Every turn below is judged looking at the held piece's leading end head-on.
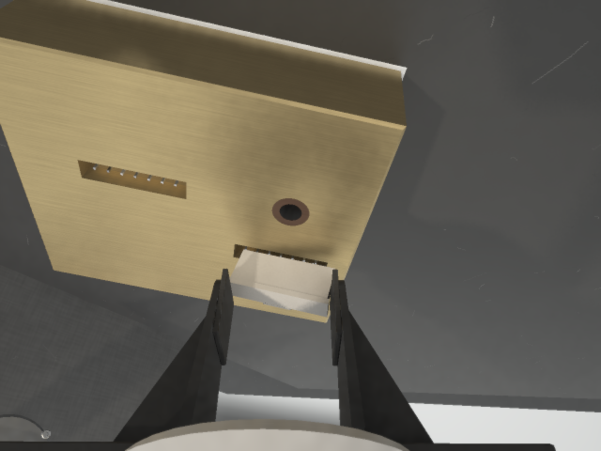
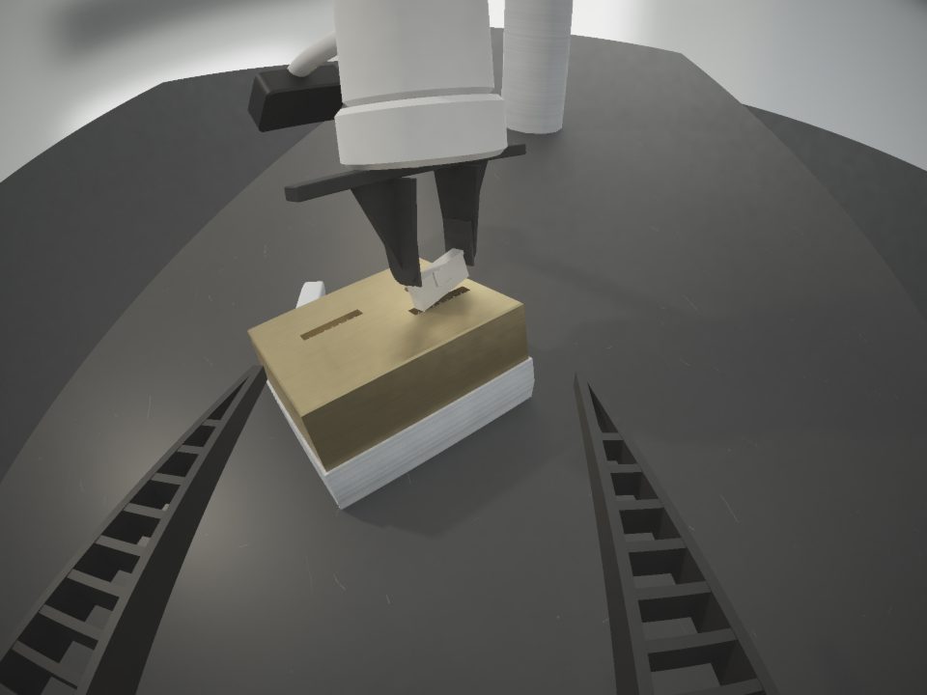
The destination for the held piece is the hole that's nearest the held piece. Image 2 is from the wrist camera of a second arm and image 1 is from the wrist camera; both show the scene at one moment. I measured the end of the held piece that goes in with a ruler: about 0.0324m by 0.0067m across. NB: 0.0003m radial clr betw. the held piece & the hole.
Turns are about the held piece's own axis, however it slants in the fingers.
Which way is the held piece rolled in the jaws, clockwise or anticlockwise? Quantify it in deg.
0.0°
